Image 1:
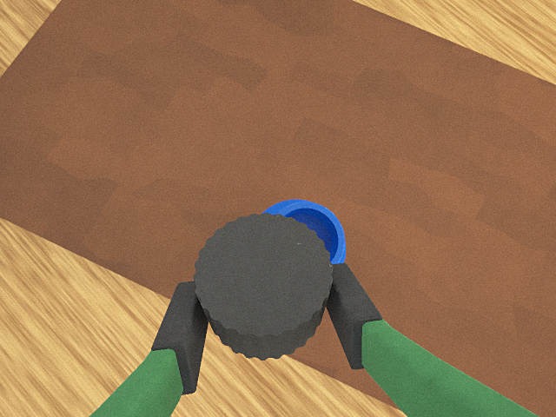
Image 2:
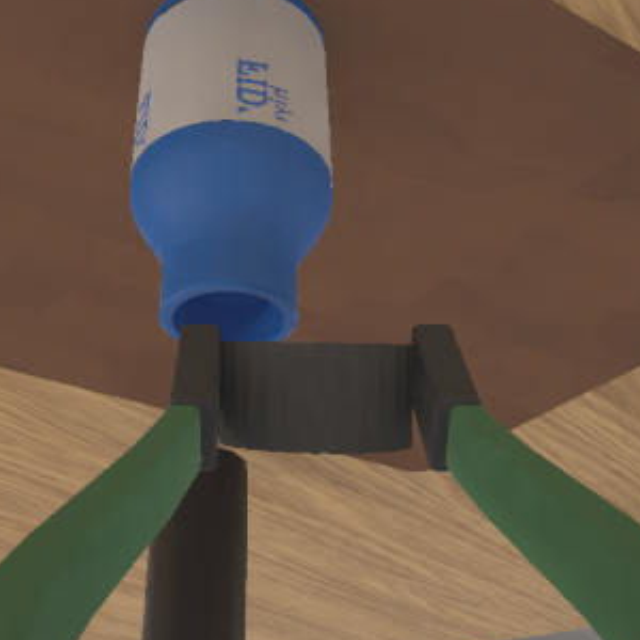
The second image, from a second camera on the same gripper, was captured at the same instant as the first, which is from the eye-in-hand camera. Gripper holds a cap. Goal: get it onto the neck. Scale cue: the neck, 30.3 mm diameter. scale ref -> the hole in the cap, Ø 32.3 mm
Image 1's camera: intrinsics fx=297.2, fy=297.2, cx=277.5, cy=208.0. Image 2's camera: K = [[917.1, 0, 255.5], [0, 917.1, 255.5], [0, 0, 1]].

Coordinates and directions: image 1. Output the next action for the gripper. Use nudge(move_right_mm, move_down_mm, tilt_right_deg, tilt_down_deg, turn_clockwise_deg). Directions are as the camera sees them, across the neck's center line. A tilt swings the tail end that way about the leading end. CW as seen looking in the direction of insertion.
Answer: nudge(15.4, -19.8, 2, 29, 0)
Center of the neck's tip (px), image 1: x=306, y=239
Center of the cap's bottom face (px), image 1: x=265, y=296
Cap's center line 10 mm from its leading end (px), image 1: x=264, y=281
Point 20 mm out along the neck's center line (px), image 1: x=315, y=232
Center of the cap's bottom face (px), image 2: x=315, y=343
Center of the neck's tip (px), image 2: x=228, y=321
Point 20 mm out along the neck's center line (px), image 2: x=226, y=405
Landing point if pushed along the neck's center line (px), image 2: x=313, y=276
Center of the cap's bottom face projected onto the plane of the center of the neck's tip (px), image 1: x=265, y=293
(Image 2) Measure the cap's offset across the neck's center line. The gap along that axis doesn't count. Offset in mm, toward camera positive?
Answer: 17.6 mm
